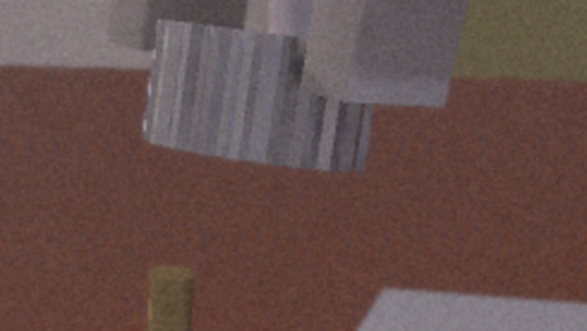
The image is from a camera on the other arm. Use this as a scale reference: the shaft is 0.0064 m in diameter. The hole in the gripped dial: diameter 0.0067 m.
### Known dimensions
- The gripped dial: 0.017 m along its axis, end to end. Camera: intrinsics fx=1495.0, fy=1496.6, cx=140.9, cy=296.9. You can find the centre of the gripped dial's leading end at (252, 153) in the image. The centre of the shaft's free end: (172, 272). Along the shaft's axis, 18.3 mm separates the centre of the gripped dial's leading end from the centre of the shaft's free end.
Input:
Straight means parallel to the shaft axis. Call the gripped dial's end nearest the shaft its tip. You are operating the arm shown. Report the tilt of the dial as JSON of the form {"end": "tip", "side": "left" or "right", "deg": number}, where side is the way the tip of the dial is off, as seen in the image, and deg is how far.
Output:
{"end": "tip", "side": "left", "deg": 5}
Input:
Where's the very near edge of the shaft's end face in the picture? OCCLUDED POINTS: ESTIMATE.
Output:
(171, 279)
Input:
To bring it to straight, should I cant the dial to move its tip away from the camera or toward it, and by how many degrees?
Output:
Tip away from the camera, 10°
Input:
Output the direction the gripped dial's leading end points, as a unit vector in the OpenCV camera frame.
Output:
[-0.13, 0.98, 0.17]
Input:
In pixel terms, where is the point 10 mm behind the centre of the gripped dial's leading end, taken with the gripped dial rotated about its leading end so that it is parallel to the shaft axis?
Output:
(257, 83)
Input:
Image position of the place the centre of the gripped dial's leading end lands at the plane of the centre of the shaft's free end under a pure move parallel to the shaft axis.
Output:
(244, 277)
